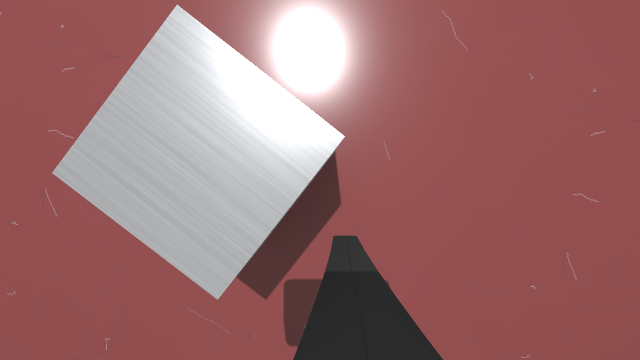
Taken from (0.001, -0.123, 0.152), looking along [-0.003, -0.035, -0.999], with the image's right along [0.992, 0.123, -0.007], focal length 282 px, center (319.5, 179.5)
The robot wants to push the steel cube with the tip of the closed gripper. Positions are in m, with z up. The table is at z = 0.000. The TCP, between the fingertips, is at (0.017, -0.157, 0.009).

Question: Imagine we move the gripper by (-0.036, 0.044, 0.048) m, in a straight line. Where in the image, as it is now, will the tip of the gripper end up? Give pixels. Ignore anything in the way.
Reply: (265, 130)

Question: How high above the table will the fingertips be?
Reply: 0.057 m

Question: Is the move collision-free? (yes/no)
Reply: no
